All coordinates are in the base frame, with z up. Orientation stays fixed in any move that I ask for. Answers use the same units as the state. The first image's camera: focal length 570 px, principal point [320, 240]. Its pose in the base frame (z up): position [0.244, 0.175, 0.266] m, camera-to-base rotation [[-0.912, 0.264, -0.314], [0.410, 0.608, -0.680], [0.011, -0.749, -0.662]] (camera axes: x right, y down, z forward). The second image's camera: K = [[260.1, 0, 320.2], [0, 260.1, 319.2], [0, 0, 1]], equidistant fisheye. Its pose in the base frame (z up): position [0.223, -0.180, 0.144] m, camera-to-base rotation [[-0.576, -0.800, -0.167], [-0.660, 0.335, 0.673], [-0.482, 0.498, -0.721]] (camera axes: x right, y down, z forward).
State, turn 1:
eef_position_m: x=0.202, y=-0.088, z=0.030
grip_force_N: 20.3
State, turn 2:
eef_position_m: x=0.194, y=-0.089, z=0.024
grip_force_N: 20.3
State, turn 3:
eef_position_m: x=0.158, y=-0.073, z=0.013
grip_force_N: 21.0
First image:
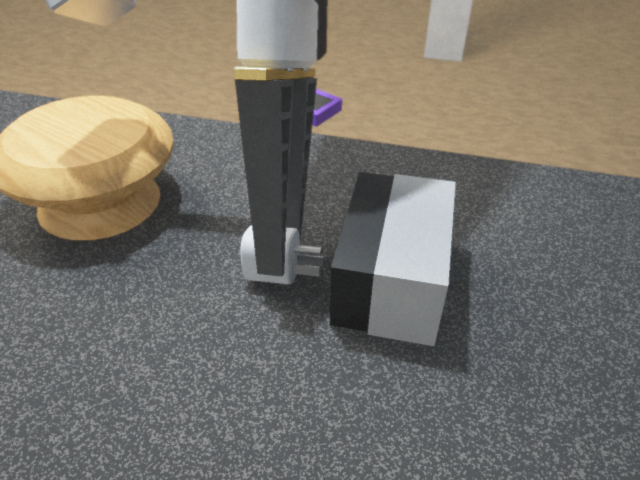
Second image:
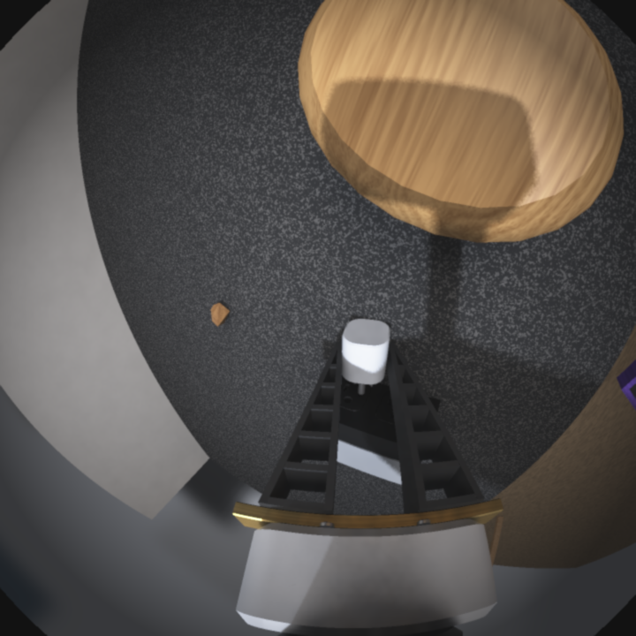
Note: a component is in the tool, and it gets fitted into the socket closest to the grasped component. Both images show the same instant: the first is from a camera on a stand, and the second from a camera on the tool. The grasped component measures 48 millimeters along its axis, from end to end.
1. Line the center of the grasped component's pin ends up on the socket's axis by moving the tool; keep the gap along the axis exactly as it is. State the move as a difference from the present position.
x=0.005, y=0.007, z=0.000
